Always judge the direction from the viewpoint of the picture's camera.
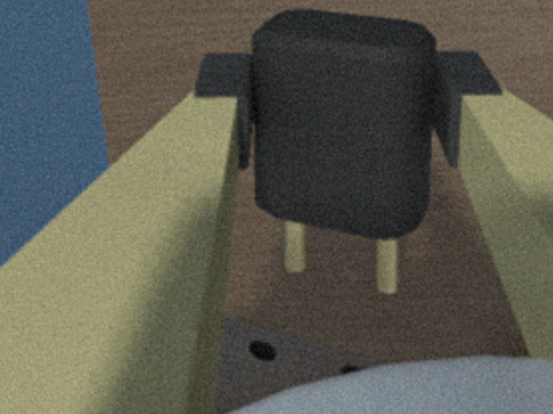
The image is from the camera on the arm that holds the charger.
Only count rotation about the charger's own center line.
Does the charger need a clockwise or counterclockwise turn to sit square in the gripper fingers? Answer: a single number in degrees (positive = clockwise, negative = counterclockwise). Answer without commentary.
-22

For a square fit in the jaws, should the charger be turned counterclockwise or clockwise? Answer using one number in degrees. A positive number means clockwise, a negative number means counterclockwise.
-22
